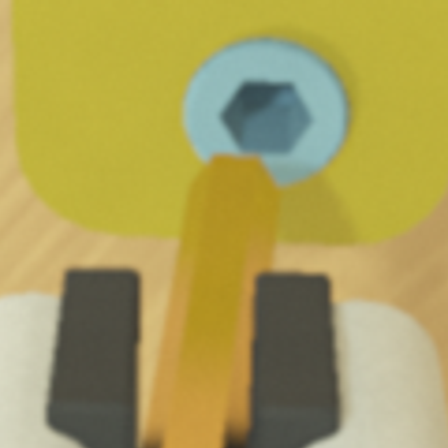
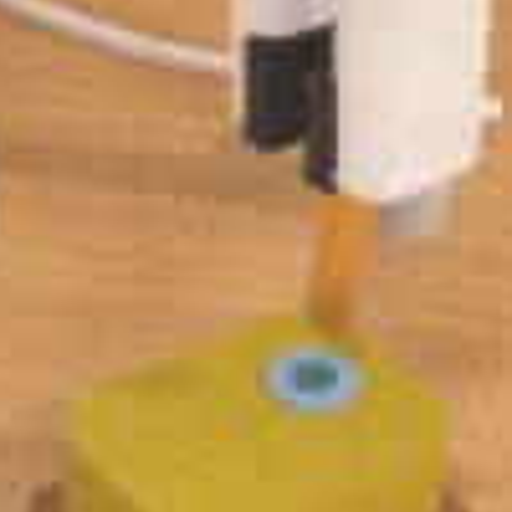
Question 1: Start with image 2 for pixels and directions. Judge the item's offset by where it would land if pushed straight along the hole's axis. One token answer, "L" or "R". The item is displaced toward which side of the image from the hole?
R
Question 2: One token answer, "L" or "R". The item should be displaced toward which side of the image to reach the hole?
L
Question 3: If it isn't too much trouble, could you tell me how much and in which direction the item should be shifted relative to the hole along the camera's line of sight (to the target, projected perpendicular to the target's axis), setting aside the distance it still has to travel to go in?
1.6 mm away from the camera
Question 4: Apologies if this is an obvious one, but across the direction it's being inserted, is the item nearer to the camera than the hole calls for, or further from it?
nearer
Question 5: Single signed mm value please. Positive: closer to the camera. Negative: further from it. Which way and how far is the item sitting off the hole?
1.6
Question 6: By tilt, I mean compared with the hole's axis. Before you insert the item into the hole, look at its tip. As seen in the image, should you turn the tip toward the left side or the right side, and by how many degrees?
The right side, 3.1 degrees
